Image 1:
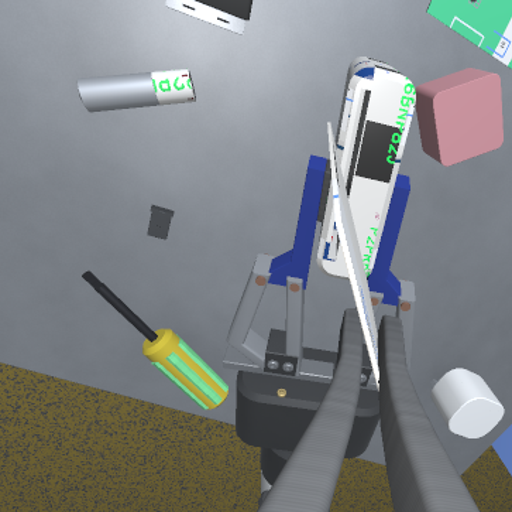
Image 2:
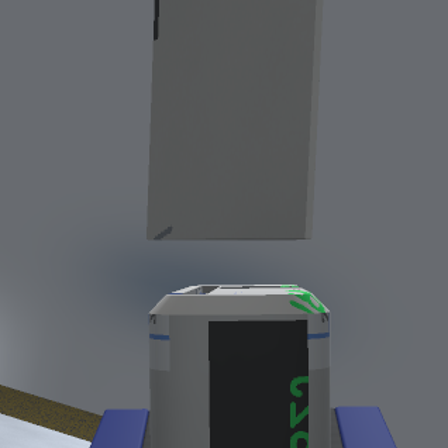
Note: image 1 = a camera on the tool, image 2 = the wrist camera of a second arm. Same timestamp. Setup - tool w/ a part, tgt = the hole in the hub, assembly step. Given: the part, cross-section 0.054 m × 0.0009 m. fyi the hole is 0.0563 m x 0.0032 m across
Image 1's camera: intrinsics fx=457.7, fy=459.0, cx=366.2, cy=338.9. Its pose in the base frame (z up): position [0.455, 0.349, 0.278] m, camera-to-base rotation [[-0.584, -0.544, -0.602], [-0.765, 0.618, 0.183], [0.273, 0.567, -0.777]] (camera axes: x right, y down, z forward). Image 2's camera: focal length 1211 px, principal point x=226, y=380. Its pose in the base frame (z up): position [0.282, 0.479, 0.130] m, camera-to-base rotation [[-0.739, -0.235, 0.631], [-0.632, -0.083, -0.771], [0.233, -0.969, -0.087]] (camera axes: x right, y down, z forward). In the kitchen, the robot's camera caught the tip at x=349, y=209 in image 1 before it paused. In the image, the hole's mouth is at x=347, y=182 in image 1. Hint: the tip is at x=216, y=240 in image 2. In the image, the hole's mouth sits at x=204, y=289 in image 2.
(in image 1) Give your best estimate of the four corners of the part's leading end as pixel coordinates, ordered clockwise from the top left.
x=328, y=127, x=331, y=126, x=366, y=277, x=364, y=277
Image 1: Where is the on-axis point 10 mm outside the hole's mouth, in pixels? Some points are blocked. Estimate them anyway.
x=347, y=191
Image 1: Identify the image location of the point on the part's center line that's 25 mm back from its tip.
x=353, y=237
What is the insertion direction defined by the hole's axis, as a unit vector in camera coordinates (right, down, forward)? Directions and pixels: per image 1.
[-0.04, -0.55, 0.83]
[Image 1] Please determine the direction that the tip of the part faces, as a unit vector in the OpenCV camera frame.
[-0.08, -0.56, 0.82]
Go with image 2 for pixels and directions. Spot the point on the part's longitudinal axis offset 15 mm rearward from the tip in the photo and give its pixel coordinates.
x=221, y=127
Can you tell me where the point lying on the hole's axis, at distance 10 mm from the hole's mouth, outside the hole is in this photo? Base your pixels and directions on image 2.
x=203, y=218
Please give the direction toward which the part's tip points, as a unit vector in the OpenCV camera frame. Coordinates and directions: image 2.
[-0.04, 0.99, 0.10]
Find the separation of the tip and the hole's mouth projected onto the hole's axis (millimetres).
6.8
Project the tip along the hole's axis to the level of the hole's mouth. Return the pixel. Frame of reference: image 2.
x=217, y=290
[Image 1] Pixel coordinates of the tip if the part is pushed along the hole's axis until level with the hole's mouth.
x=349, y=203
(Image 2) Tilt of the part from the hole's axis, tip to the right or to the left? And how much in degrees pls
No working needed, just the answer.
2.9° left
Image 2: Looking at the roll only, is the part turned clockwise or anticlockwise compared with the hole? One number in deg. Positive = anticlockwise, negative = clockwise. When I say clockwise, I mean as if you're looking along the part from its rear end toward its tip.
24.9
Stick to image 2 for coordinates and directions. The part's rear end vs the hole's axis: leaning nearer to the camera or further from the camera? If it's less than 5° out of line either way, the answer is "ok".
ok
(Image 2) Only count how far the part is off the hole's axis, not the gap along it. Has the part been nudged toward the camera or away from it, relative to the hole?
Toward it
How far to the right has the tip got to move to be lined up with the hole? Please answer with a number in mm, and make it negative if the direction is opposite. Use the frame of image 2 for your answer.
-1.8
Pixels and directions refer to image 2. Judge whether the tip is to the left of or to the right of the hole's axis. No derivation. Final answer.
right
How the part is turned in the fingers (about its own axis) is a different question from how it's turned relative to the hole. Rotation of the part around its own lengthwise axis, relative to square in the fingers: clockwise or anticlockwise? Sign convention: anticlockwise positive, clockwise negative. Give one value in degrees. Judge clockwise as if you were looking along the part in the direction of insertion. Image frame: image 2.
24.9
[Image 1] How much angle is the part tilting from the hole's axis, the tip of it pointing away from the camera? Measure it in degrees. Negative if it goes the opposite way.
-0.6
